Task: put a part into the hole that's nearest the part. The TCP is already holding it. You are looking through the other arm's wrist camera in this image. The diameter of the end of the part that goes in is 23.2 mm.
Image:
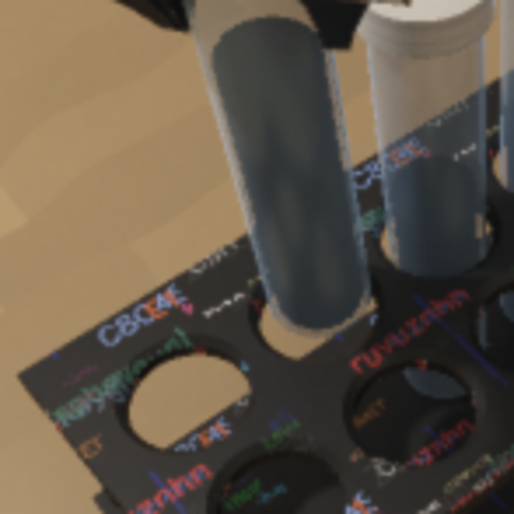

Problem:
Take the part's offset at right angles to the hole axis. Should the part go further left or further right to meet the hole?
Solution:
left
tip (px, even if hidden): (320, 298)
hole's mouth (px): (316, 306)
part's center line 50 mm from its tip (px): (287, 145)
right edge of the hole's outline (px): (374, 295)
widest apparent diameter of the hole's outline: 119 px
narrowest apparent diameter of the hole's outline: 94 px
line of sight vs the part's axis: 36°
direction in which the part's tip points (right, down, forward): [0.00, 0.48, 0.88]
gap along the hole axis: 0.0007 m
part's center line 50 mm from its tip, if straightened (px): (288, 140)
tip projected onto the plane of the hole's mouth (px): (321, 300)
